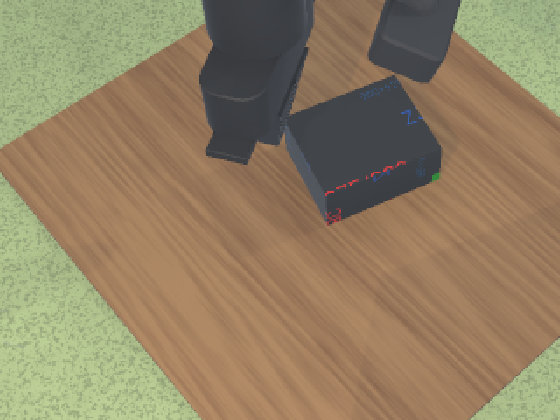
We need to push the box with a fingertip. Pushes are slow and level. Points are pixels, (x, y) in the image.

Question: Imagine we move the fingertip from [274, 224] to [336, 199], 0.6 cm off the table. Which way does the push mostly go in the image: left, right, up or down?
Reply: right

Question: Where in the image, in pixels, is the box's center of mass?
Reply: [362, 148]

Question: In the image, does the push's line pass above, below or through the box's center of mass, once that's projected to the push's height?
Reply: Below it

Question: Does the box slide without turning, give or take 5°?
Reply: No
